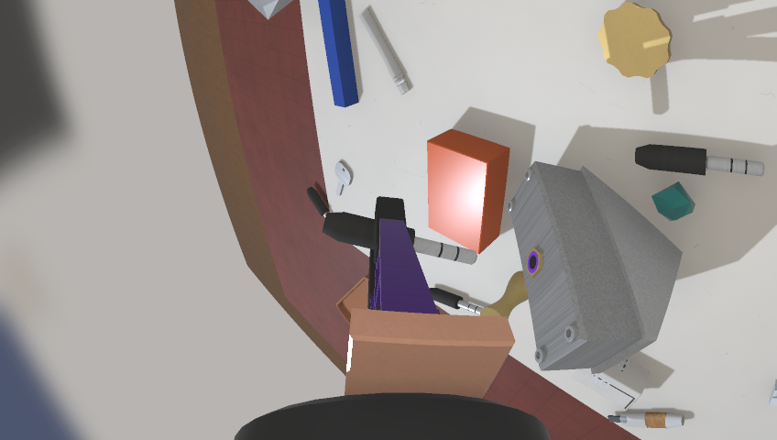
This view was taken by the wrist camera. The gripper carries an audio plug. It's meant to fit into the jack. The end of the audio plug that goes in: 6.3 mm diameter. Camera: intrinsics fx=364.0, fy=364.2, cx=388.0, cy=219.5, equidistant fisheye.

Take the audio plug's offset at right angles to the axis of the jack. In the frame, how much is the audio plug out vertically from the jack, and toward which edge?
0.9 mm, toward the bottom edge
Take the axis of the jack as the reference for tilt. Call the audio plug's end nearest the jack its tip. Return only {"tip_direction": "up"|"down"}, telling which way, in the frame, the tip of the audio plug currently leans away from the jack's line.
{"tip_direction": "down"}
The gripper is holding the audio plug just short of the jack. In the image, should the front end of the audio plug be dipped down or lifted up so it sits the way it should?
up
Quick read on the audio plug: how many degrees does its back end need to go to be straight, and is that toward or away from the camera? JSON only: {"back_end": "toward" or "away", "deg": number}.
{"back_end": "away", "deg": 4}
